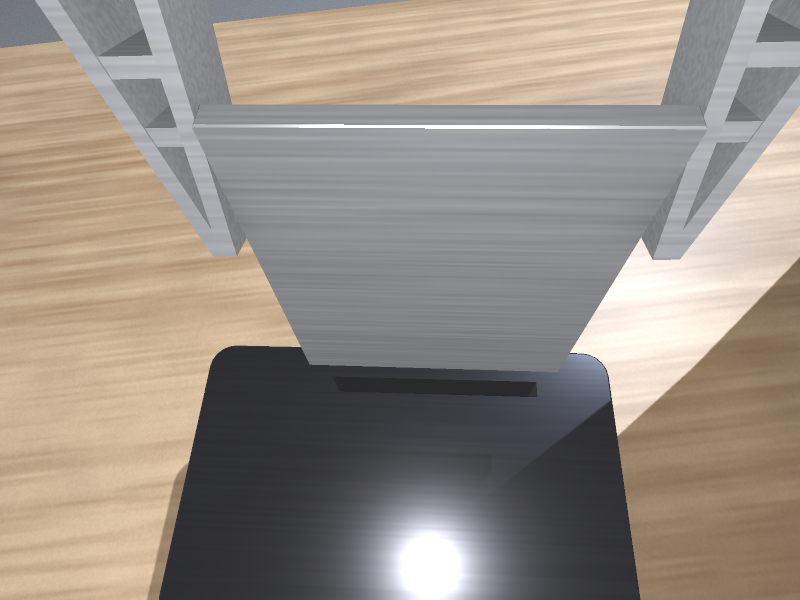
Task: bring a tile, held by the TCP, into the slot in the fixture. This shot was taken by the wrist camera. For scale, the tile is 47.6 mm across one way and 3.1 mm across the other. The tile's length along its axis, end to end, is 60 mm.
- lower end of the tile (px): [432, 361]
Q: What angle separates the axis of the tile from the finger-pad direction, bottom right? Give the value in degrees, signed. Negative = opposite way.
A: -1
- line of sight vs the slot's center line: 18°
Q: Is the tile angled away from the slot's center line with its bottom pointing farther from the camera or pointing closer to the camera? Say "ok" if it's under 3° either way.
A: ok
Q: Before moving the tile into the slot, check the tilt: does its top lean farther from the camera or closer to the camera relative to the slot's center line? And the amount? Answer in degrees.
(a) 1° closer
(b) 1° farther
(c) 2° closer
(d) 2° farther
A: d
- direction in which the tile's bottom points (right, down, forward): [0.04, 0.49, 0.87]
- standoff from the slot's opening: 23 mm
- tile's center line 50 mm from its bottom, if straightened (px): [433, 199]
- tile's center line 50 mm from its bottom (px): [439, 186]
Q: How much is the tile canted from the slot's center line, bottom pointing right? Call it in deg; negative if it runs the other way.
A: -1
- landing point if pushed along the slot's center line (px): [432, 395]
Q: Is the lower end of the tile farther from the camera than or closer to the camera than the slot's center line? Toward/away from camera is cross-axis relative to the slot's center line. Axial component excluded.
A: closer
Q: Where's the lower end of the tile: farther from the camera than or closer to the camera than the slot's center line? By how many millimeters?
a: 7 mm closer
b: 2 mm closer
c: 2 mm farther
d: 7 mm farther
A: b
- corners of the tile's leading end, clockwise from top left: [312, 350], [556, 357], [557, 372], [310, 365]
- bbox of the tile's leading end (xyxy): [310, 350, 557, 372]
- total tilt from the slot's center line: 2°
